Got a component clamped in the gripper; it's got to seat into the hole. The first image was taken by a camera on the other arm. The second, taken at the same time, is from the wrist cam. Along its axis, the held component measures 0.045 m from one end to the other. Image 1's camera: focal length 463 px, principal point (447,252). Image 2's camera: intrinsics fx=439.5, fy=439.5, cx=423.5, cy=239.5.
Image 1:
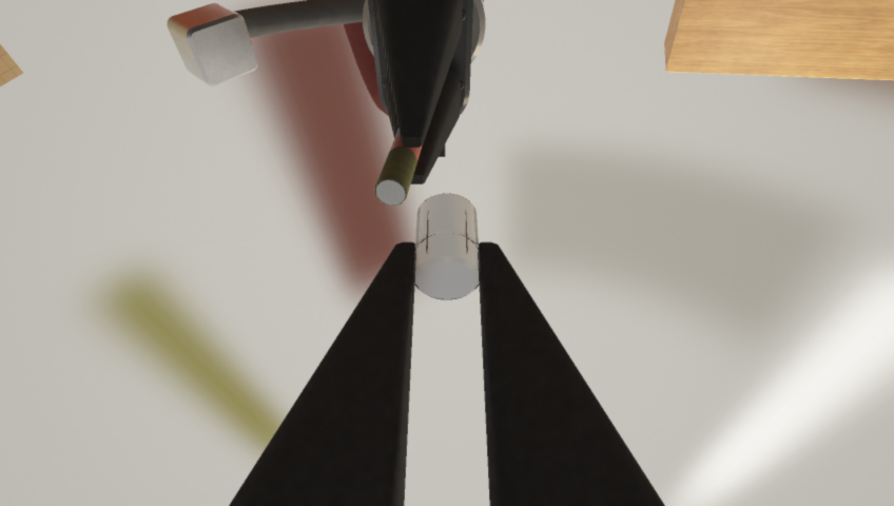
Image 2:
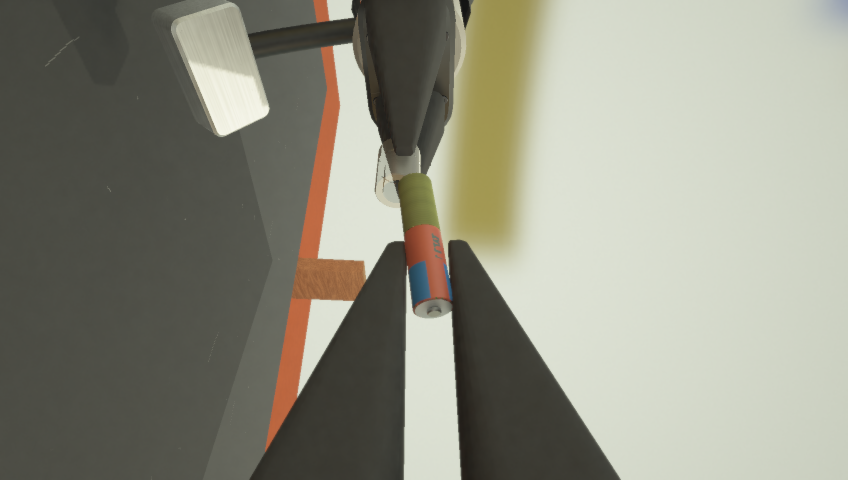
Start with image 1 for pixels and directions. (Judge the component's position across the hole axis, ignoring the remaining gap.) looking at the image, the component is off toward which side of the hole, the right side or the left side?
the left side
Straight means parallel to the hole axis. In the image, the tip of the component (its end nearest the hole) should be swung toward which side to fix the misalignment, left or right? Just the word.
right
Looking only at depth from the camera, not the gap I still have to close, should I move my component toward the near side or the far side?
Toward the near side.
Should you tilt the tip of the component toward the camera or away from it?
away
